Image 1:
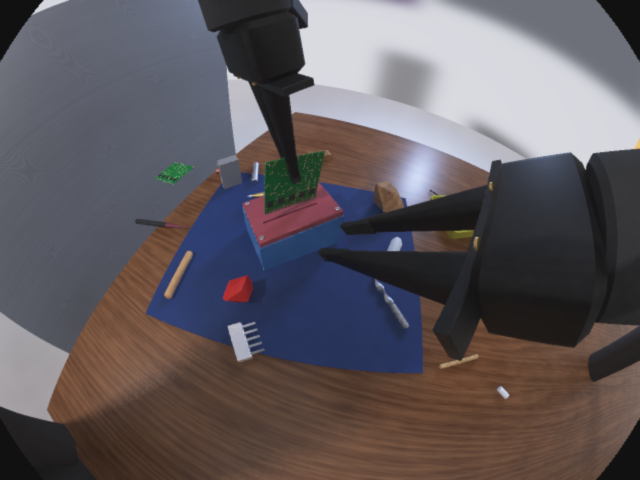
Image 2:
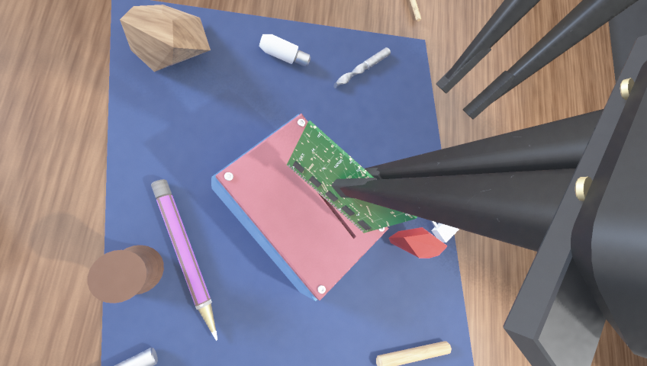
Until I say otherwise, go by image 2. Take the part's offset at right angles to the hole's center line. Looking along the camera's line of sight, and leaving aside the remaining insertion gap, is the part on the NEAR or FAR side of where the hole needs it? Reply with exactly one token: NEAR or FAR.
NEAR
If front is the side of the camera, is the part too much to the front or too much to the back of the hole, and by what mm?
Too much to the front, 3 mm.
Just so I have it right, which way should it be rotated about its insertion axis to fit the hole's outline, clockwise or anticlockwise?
Clockwise
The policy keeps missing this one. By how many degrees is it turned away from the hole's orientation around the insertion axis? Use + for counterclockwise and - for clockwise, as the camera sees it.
8°
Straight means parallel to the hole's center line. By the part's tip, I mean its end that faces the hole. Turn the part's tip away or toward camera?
toward
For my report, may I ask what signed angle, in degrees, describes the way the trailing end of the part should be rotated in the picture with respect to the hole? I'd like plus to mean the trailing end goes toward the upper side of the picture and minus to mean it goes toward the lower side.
-9°
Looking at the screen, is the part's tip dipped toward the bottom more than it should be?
Yes
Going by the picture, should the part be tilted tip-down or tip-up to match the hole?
tip-up
